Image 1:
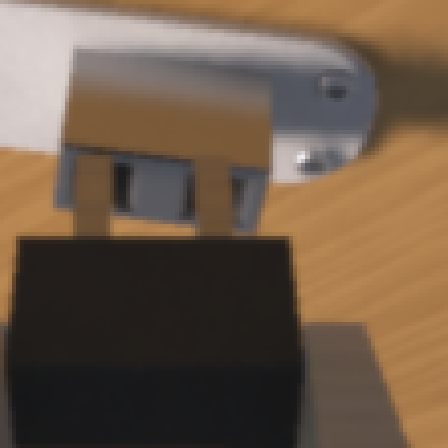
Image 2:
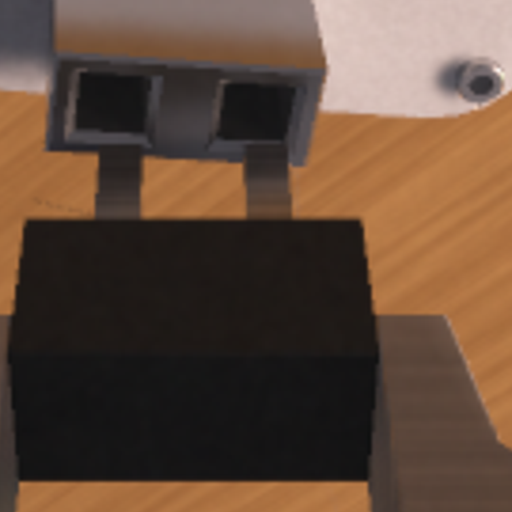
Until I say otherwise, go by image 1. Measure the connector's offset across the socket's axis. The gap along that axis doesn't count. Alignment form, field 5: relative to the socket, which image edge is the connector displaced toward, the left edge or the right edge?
Left edge
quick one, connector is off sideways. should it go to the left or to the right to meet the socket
to the right
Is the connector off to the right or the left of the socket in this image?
The left
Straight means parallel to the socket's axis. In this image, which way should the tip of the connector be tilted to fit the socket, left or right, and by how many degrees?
Right, 3 degrees
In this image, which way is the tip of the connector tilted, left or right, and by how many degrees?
Left, 3 degrees
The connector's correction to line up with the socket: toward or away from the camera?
Away
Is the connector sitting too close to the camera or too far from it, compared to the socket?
Too close
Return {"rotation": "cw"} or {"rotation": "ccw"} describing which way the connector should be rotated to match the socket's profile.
{"rotation": "cw"}
